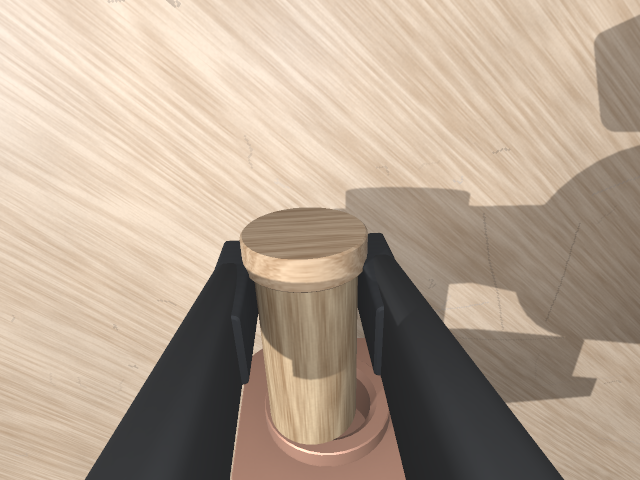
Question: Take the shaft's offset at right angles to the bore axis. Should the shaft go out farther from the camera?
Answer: Yes

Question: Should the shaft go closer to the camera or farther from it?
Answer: Farther

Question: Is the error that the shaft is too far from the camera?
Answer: No

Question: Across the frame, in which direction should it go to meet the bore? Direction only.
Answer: right
